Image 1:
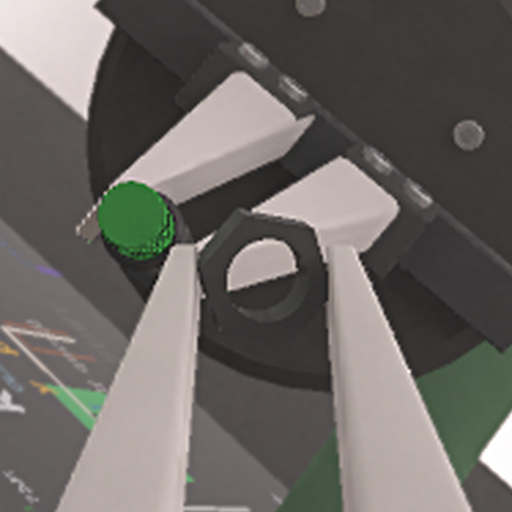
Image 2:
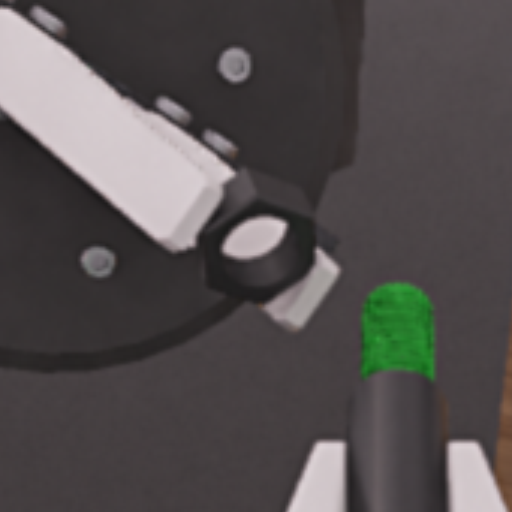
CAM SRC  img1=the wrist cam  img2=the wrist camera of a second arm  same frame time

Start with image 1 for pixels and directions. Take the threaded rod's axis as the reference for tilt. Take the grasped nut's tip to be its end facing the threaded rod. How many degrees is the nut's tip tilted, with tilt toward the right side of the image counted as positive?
-10°
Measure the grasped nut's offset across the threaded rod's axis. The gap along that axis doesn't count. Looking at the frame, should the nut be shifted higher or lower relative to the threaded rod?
Higher
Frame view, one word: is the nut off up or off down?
down
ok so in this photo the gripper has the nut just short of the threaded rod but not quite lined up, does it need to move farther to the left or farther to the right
farther to the left
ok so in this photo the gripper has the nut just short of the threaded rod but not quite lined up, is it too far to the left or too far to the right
too far to the right
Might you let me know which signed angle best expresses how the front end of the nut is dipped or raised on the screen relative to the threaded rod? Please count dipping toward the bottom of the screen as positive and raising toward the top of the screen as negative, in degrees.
-13°
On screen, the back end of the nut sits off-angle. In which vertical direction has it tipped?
Down
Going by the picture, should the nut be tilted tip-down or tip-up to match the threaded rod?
tip-down
